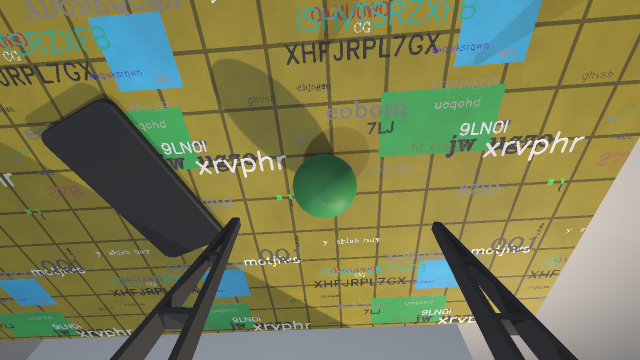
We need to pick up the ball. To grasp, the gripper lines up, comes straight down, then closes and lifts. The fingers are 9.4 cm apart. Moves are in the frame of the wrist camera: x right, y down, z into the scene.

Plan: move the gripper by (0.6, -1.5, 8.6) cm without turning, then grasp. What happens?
It's held firmly, and lifts cleanly.

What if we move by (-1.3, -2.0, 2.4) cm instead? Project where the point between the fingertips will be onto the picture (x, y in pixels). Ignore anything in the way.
(311, 181)

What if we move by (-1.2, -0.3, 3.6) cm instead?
(314, 208)

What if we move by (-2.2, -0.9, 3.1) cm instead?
(297, 200)

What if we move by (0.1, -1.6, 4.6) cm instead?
(334, 188)
